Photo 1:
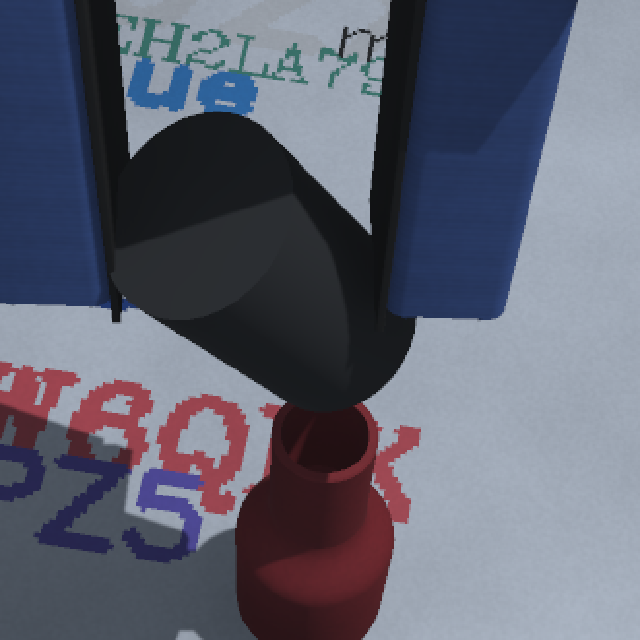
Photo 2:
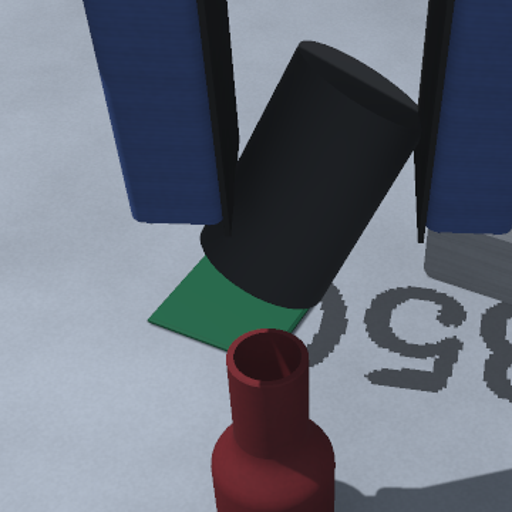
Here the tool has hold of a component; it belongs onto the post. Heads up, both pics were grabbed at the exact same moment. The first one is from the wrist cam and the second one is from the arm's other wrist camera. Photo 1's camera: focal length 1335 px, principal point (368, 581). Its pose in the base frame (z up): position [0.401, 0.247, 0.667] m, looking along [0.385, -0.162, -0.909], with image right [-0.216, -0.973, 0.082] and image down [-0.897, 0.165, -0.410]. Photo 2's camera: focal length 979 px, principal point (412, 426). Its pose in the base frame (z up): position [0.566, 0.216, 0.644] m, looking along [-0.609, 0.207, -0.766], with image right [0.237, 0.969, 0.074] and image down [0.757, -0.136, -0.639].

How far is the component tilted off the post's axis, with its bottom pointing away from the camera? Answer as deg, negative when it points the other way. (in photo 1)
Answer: 17
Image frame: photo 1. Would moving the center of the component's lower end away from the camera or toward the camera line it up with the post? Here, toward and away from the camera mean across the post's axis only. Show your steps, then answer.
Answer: Photo 1: bottom at (334, 326), post at (325, 434)
Photo 2: bottom at (261, 266), post at (267, 356)
Let g be the gap along the axis, d the offset away from photo 1's camera, and s the offset to the right in photo 1
s ≈ -0.2 mm
In photo 1 it looks 10.1 mm out along the axis: 0.51 g + 0.86 d = 10.1
In photo 2 it looks 11.1 mm out along the axis: 0.69 g - 0.71 d + 0.13 s = 11.1
Solving: g = 17.5 mm, d = 1.4 mm
Answer: Toward
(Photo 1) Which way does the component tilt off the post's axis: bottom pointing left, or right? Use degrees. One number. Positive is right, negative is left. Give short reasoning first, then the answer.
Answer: Bottom at (334, 326)
20 mm back along its center line: (232, 244)
If it were straight, that would be at (349, 182)
The difference has a component of 110.4 px left
At about 12.42 px/mm, that's 110.4 / 12.42 = 8.9 mm
Its top leans asin(8.9 / 20) = 26° that way, so its bottom points right
Answer: 26
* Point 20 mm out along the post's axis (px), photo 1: (336, 323)
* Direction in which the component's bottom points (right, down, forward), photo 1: [0.39, 0.16, 0.91]
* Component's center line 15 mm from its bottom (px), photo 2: (318, 166)
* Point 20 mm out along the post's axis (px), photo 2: (261, 243)
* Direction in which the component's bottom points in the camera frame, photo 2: [-0.52, 0.71, 0.48]
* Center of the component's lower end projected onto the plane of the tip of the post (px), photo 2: (267, 363)
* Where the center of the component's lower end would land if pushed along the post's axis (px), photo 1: (325, 422)
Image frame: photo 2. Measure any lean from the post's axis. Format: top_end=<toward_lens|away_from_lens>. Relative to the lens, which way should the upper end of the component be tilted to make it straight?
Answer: top_end=toward_lens
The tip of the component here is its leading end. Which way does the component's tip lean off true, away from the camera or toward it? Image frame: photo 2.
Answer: Toward
